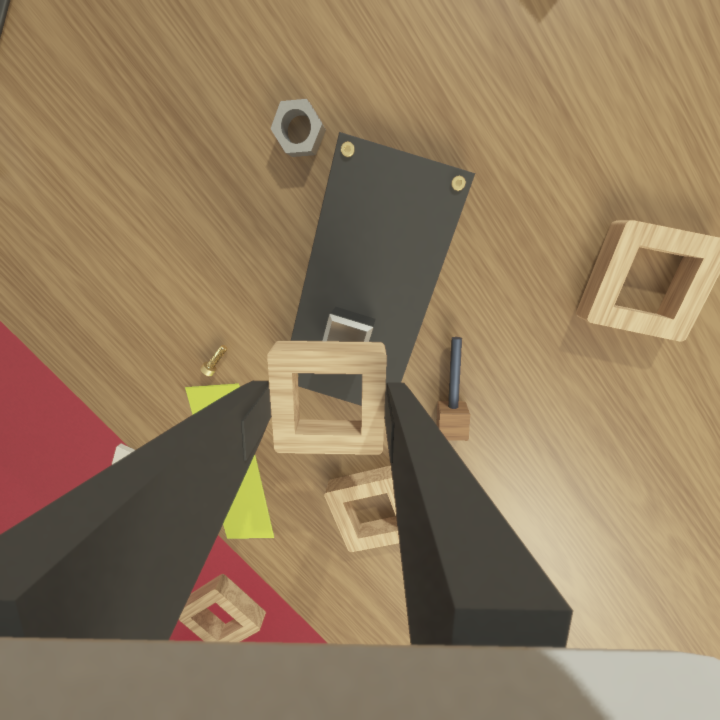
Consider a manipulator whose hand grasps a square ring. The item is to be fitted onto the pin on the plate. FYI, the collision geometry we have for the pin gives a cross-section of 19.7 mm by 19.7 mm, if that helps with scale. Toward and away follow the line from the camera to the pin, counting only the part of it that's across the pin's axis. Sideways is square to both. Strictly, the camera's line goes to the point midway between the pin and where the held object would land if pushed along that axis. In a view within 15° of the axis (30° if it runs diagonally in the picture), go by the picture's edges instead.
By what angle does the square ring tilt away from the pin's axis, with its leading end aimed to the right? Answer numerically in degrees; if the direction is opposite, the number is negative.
-5
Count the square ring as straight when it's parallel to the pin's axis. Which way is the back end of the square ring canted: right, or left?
It's canted right.
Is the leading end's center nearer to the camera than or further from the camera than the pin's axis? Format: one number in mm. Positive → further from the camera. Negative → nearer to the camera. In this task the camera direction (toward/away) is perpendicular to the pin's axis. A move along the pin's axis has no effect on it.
18.1
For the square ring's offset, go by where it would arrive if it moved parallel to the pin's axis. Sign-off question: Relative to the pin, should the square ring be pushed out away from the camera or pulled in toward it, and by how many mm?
In toward the camera, 18.1 mm
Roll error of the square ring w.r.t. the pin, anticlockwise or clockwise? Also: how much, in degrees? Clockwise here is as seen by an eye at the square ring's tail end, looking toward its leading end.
15 deg anticlockwise
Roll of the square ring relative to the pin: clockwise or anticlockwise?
Anticlockwise
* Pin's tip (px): [344, 342]
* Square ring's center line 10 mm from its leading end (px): [328, 402]
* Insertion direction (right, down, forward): [0.10, -0.33, 0.94]
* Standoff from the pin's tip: 12.8 mm
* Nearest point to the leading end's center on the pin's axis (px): [340, 351]
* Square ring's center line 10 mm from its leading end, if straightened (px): [325, 401]
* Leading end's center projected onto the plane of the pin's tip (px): [335, 380]
